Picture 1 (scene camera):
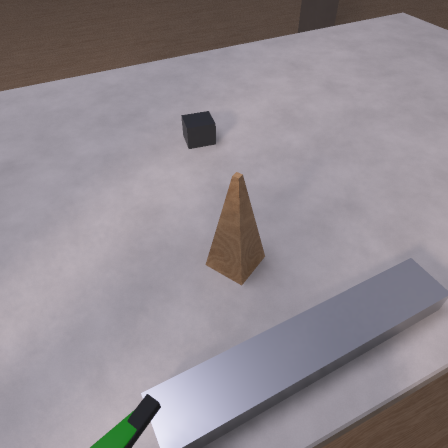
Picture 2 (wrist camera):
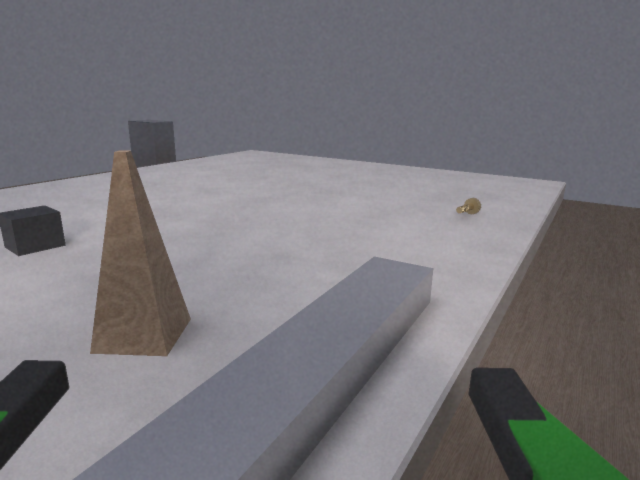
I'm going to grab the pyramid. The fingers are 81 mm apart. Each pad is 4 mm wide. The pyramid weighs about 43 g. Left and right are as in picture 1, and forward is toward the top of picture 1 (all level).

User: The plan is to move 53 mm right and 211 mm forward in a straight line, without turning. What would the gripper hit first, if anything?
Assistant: The pyramid
